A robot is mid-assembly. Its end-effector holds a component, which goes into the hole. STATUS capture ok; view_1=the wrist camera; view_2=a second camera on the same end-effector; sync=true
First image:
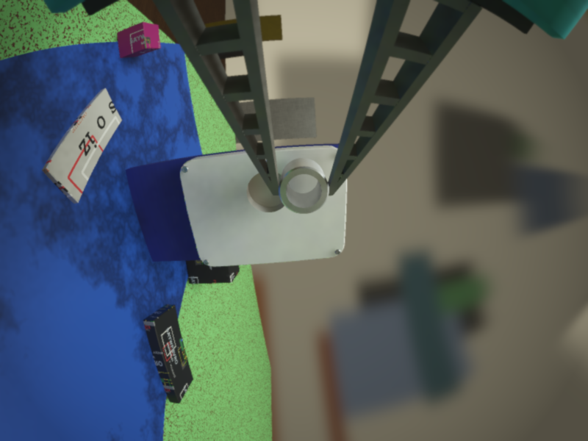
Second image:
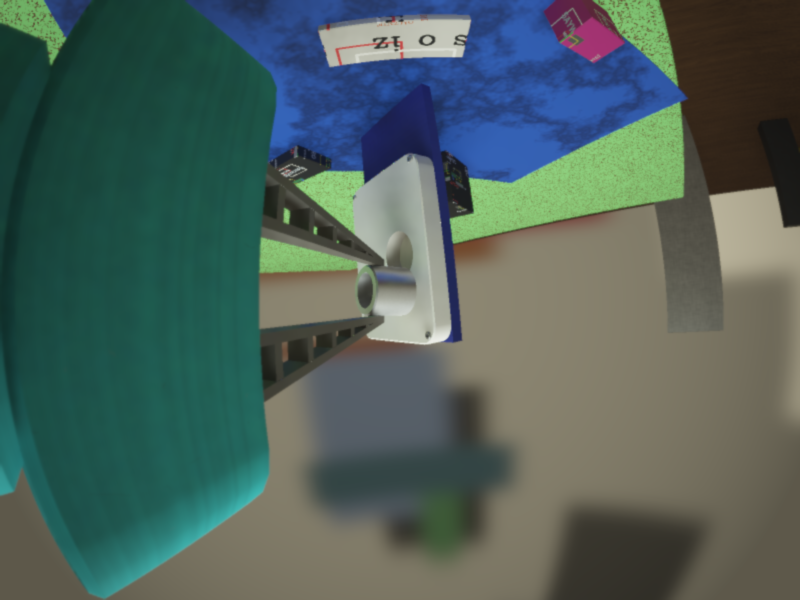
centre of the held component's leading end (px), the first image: (302, 179)
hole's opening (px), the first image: (268, 192)
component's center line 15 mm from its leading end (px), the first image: (303, 186)
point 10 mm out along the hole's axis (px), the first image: (268, 197)
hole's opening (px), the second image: (398, 255)
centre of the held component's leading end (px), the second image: (402, 291)
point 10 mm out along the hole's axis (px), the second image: (384, 255)
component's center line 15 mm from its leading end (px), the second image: (380, 290)
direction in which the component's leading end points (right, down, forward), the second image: [0.84, 0.01, 0.54]
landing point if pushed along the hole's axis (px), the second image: (410, 290)
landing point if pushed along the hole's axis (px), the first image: (301, 176)

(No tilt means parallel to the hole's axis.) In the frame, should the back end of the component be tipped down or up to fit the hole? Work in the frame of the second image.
down

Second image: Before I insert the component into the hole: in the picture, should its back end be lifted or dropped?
Dropped

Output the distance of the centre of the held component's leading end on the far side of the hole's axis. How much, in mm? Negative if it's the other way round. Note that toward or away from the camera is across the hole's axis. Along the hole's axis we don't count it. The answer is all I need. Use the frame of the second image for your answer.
-11.3

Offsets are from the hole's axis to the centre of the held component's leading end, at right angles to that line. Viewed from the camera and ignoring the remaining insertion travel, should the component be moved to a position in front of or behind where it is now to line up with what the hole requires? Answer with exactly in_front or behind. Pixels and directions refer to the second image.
behind

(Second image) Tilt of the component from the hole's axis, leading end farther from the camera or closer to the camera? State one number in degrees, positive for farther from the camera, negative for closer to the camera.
-2

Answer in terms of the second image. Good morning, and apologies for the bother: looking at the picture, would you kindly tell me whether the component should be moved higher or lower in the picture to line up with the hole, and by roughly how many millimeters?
Higher, by 21.8 mm

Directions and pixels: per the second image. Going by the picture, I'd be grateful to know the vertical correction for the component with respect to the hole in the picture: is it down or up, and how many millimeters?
Up, 21.8 mm

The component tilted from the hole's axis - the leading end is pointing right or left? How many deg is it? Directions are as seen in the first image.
5 degrees right

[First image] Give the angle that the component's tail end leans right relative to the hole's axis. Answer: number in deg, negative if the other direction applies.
-5
